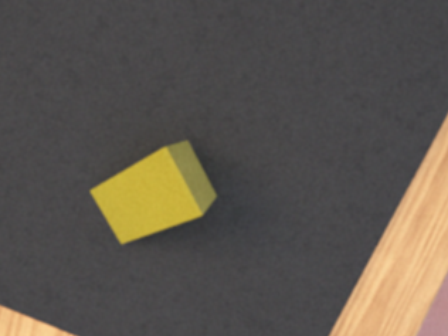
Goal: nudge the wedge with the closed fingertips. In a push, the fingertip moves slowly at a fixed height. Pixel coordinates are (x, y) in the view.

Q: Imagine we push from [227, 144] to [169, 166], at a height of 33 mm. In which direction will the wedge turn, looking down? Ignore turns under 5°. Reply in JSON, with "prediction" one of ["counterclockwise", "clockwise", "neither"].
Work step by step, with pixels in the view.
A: In the view, it goes mostly left.
The center of mass is at [160, 190]. Projected to the push's height, it's at [151, 197].
The push's line passes above the center of mass.
Pushing left, above the center of mass, turns it counterclockwise.
Answer: {"prediction": "counterclockwise"}
